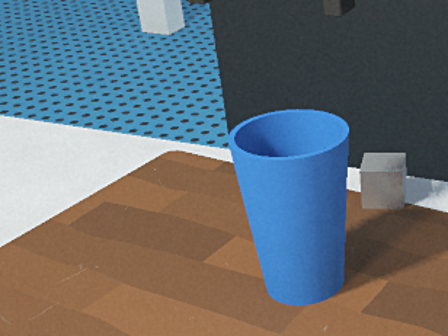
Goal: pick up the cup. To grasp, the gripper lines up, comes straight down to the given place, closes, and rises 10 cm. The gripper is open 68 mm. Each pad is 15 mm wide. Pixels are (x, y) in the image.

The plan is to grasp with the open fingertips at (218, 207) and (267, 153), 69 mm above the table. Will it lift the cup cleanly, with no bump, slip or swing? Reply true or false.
false
